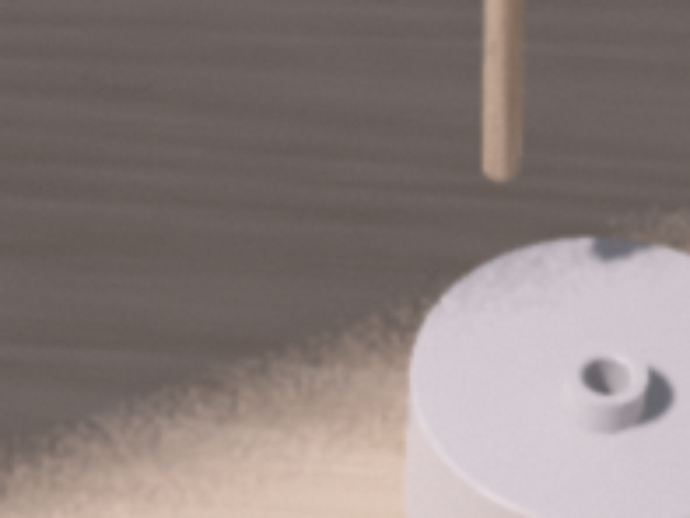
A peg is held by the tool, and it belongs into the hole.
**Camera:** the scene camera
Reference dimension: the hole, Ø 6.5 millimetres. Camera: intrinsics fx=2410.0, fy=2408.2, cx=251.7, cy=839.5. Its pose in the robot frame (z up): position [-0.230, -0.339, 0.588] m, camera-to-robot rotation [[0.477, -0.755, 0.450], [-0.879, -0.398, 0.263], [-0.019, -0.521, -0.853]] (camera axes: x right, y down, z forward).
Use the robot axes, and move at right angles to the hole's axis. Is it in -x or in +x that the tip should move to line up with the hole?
-x
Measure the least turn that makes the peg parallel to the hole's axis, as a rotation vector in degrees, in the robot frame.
[1, 5, 0]
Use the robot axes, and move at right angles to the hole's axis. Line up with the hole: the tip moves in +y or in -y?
-y
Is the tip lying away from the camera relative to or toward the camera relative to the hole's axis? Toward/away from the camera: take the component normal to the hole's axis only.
away
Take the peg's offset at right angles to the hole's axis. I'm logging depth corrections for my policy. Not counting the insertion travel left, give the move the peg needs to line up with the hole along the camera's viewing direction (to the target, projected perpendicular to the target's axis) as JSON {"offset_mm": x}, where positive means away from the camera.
{"offset_mm": -18.8}
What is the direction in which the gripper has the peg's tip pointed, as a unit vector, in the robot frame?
[0.08, -0.02, -1.00]
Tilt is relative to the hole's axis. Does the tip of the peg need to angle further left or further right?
Further left
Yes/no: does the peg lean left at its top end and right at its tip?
yes
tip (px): (501, 166)
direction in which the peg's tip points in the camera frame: [0.08, 0.47, 0.88]
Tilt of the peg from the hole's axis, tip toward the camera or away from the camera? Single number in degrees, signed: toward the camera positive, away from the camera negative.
-4
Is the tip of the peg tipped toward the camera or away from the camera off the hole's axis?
away
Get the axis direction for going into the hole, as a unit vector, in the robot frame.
[0.00, 0.00, -1.00]
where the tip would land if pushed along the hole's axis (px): (493, 260)
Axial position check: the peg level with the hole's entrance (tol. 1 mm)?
no
